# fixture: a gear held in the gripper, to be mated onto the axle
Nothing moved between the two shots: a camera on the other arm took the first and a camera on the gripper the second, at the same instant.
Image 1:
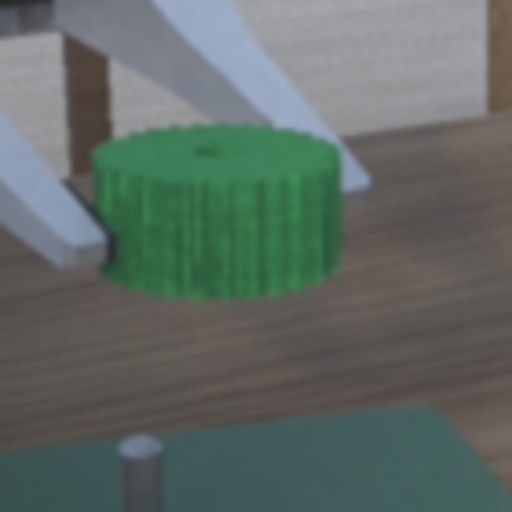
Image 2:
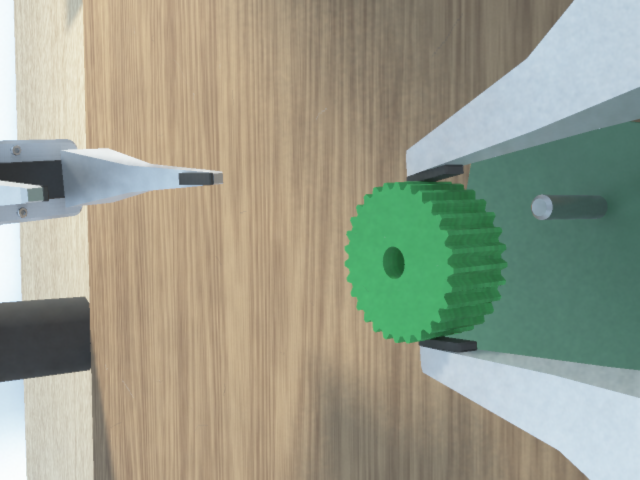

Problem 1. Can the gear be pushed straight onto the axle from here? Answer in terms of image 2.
Not yet. Shift the gear 12 mm toward the top of the picture and 6 mm to the near side. Then push it straight on.
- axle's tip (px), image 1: (140, 441)
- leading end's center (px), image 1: (218, 260)
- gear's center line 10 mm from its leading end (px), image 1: (217, 199)
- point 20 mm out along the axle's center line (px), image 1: (134, 324)
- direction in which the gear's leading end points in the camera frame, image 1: [0.01, 0.96, 0.27]
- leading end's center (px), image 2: (446, 257)
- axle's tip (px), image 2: (539, 207)
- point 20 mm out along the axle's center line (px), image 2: (489, 207)
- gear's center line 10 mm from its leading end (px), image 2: (417, 260)
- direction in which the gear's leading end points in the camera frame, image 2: [0.81, -0.06, 0.58]
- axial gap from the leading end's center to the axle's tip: 30 mm
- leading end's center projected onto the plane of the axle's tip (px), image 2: (522, 252)
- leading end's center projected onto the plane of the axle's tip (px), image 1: (224, 438)
